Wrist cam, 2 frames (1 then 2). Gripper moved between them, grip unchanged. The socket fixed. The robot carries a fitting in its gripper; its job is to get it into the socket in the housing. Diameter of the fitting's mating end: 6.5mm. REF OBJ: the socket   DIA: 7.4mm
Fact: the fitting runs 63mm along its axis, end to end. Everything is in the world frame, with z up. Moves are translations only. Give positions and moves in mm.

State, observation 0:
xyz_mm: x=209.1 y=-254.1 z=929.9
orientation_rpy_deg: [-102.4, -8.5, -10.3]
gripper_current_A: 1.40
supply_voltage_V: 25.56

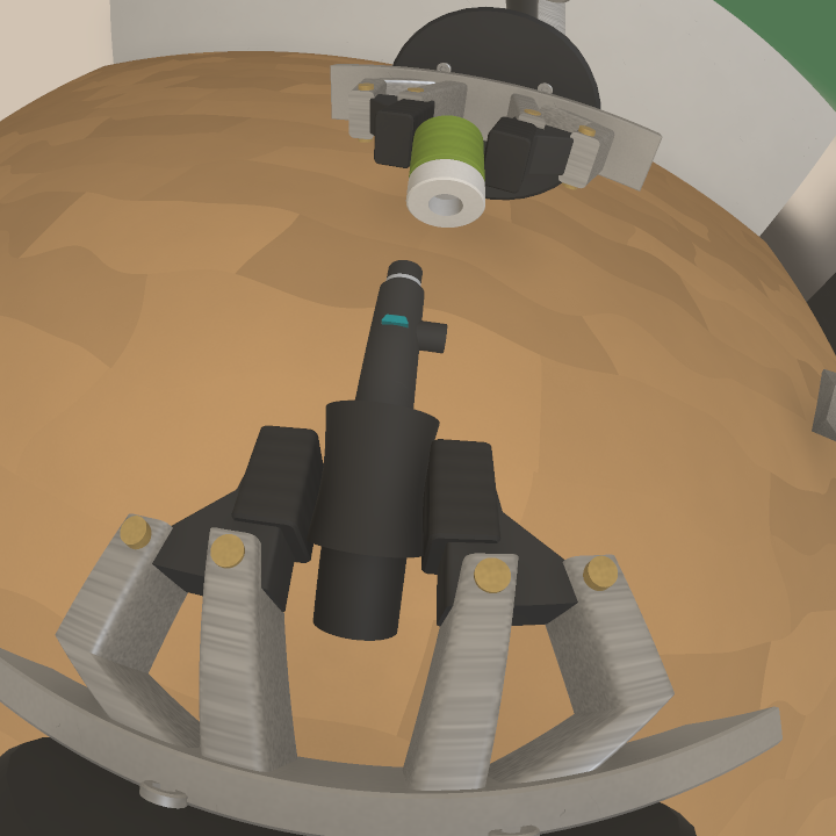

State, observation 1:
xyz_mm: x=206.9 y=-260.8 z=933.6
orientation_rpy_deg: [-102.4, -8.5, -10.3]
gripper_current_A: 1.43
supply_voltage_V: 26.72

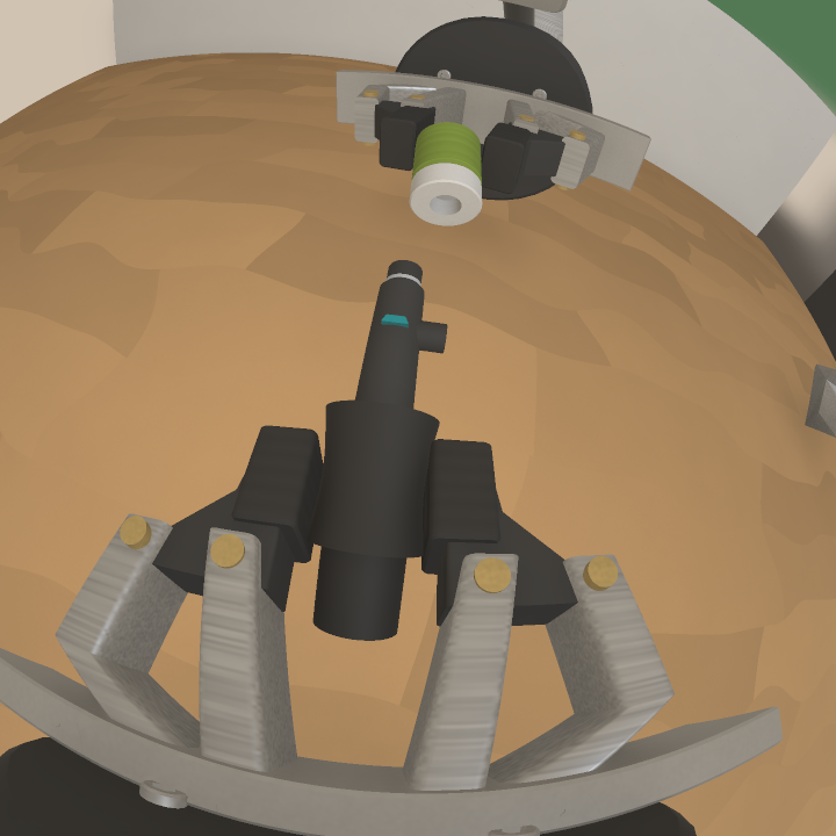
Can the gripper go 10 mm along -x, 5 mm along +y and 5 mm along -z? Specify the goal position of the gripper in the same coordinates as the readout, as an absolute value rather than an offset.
x=196.9 y=-255.8 z=928.6
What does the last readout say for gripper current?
1.43 A
